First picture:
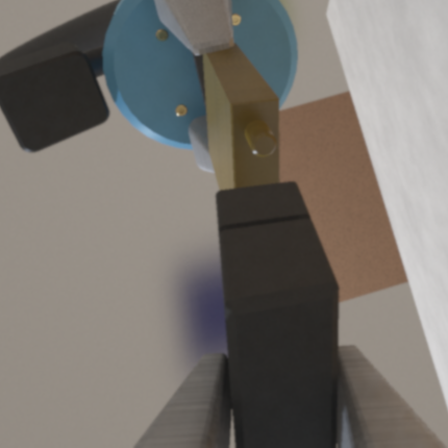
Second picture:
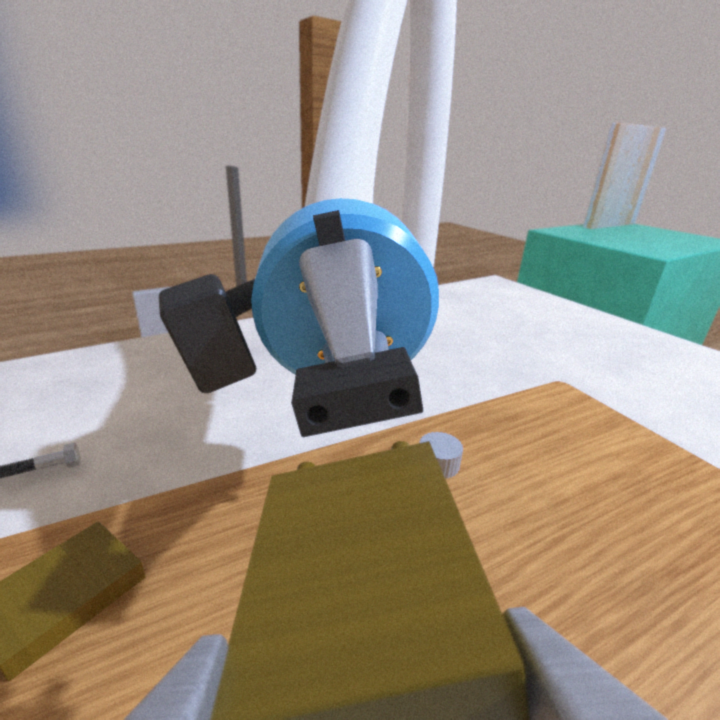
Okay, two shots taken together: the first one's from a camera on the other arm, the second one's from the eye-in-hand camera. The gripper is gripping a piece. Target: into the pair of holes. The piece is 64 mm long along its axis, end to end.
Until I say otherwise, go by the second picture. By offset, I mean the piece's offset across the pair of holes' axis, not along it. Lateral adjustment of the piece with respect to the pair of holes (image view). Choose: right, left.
Right
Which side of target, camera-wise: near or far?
Far.
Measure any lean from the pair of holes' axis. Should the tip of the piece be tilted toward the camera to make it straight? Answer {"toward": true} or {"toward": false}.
{"toward": true}
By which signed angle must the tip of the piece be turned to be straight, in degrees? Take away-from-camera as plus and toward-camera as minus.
-5°
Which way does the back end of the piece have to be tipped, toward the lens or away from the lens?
Away from the lens
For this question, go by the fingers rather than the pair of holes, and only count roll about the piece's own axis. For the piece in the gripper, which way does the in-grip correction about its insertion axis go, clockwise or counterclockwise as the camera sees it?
clockwise
